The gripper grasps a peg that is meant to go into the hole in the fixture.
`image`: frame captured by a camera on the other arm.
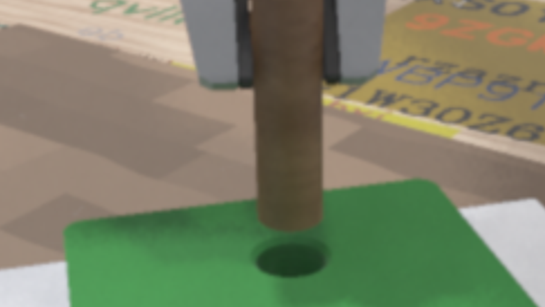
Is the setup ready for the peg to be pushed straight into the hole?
Yes. It's lined up and straight, so slide it straight in.
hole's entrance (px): (291, 255)
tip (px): (290, 215)
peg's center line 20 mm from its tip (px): (287, 85)
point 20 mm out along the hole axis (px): (288, 131)
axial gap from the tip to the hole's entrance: 7 mm
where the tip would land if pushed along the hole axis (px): (291, 256)
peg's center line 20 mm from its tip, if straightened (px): (287, 85)
